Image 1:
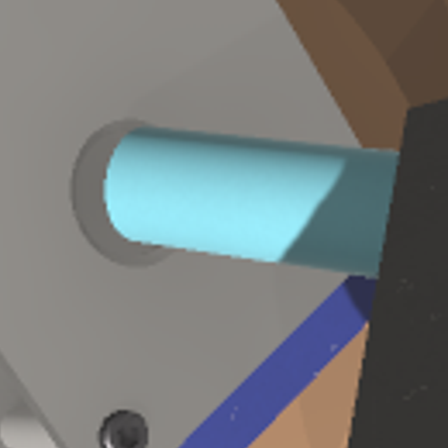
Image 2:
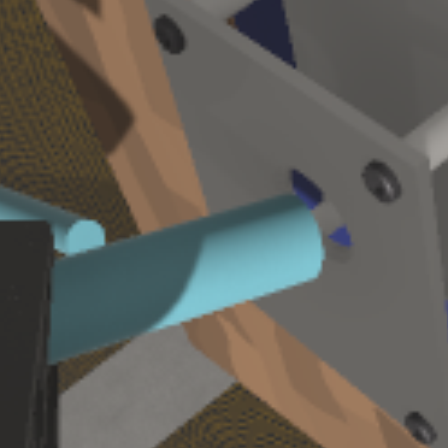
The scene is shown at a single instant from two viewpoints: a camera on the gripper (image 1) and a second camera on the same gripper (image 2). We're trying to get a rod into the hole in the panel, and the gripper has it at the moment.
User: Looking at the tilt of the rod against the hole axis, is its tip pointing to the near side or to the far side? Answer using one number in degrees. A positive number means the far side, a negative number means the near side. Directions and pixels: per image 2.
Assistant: +10
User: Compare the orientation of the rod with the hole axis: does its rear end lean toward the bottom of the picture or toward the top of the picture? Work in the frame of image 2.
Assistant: Up
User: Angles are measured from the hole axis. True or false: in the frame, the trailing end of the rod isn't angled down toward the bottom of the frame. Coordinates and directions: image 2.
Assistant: True
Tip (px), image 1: (143, 183)
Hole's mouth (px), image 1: (135, 193)
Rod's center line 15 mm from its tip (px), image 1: (263, 199)
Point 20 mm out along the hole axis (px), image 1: (250, 176)
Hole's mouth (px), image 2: (312, 214)
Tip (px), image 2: (297, 236)
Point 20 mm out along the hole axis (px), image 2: (195, 304)
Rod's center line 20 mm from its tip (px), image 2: (162, 278)
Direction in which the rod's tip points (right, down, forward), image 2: [0.84, -0.28, 0.47]
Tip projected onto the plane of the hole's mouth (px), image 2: (315, 222)
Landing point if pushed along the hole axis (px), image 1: (126, 186)
